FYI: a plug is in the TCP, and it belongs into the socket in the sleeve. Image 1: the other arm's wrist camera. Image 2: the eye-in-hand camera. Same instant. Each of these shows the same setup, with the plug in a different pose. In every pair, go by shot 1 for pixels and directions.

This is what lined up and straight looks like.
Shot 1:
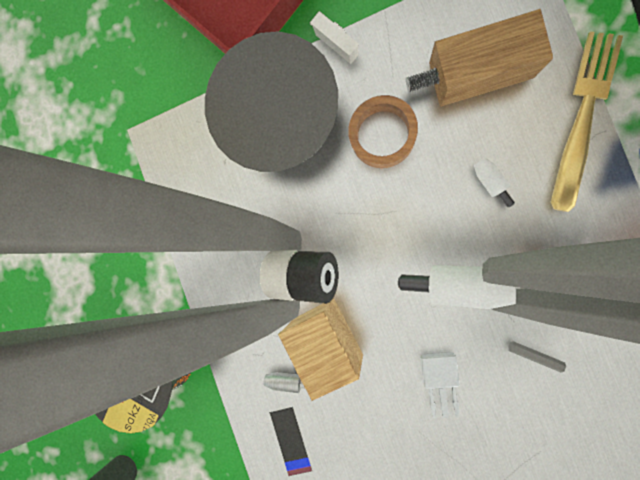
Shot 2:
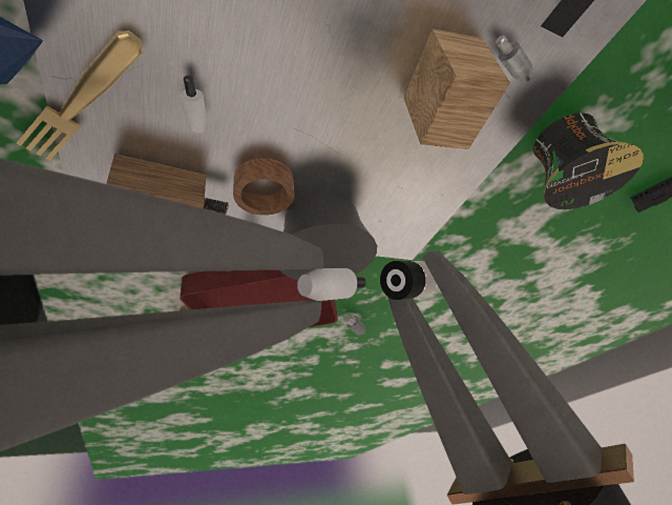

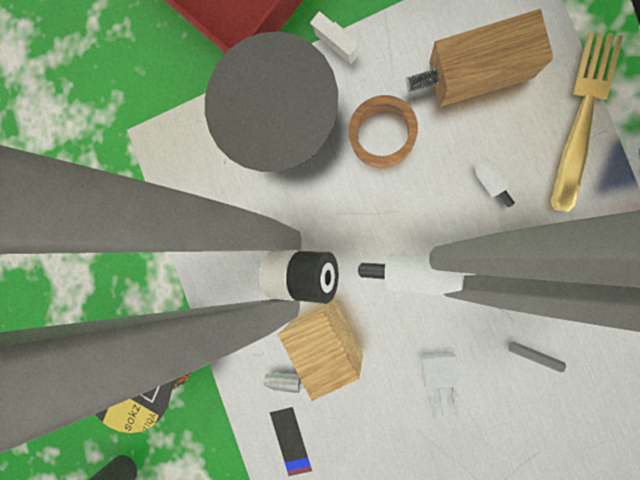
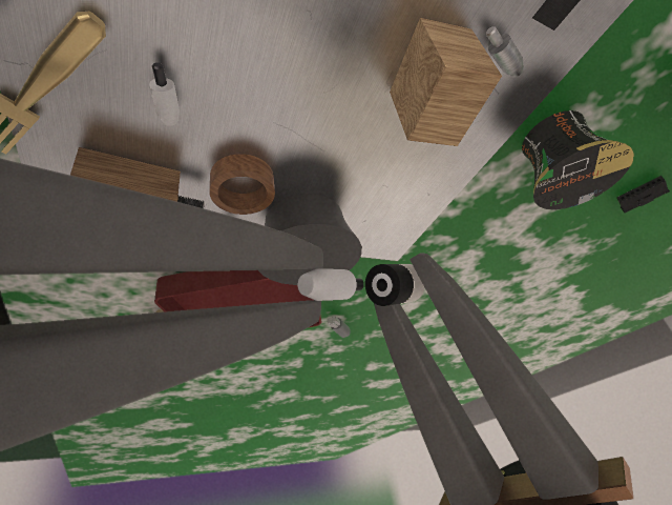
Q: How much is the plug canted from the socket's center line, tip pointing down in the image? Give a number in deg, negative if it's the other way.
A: -1

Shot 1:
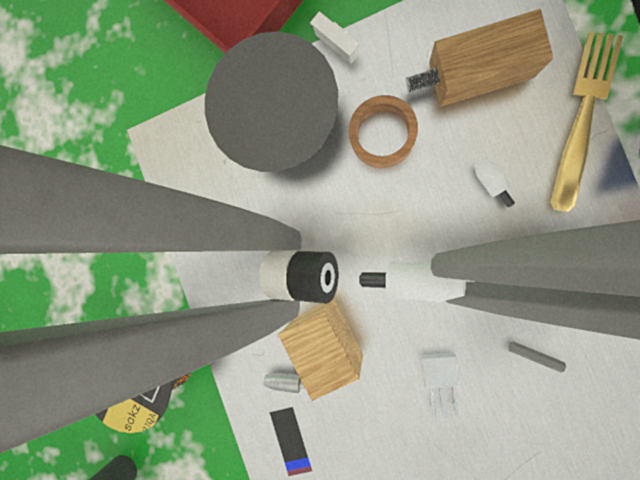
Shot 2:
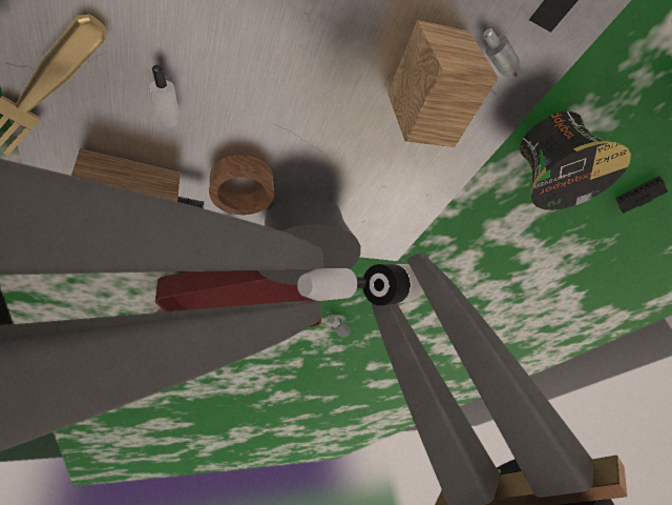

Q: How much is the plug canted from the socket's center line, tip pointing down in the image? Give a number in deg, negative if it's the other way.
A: 2
